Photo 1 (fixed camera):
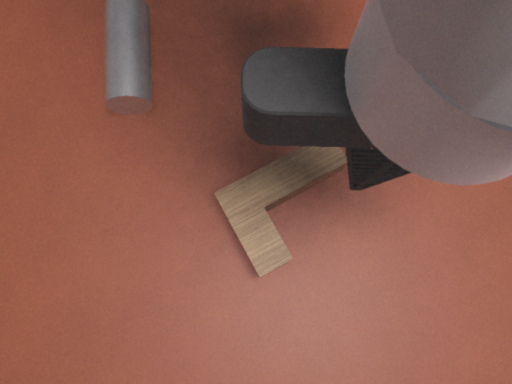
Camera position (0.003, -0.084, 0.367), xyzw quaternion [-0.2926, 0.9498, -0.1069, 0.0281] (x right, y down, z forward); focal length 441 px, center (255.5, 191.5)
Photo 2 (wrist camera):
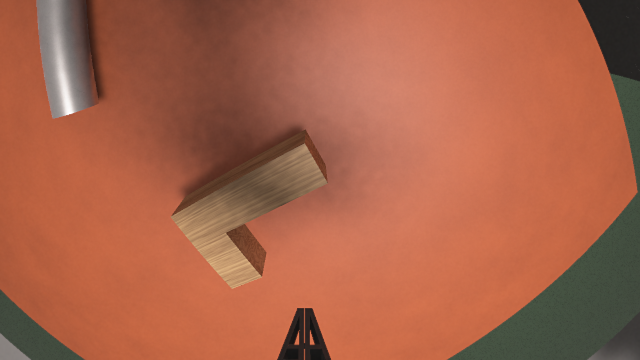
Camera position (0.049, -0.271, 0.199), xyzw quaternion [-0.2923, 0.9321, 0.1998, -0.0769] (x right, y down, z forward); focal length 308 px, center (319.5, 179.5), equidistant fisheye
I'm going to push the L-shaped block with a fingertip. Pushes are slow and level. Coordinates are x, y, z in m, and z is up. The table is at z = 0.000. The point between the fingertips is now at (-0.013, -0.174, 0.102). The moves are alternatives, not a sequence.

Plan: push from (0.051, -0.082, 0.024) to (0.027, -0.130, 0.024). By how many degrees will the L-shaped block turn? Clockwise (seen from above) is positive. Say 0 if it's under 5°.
-7

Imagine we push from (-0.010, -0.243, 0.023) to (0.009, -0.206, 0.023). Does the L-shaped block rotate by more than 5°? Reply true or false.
false

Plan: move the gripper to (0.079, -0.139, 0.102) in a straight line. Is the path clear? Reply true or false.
true

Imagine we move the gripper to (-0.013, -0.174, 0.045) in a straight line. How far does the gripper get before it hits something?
All the way

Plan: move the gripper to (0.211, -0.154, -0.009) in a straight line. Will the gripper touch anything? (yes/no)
yes

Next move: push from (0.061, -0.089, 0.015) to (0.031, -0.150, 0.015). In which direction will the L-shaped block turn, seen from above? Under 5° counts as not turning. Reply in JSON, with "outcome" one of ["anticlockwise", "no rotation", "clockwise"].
{"outcome": "no rotation"}

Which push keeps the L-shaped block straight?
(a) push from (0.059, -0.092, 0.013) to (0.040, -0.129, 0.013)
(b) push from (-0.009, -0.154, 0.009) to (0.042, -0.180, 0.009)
(a)

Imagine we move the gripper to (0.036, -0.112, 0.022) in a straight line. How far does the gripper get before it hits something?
About 0.102 m

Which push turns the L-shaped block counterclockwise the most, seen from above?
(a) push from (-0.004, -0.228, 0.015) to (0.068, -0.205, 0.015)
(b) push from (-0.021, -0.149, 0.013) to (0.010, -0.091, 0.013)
(a)

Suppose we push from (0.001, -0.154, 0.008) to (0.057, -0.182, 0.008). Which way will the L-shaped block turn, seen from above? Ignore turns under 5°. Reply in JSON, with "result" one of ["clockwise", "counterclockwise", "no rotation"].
{"result": "counterclockwise"}

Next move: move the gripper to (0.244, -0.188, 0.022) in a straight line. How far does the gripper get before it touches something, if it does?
About 0.215 m

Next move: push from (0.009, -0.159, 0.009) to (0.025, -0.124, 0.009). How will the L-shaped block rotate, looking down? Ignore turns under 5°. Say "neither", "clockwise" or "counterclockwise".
clockwise

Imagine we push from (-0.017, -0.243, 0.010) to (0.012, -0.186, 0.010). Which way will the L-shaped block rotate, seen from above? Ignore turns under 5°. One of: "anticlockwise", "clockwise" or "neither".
neither
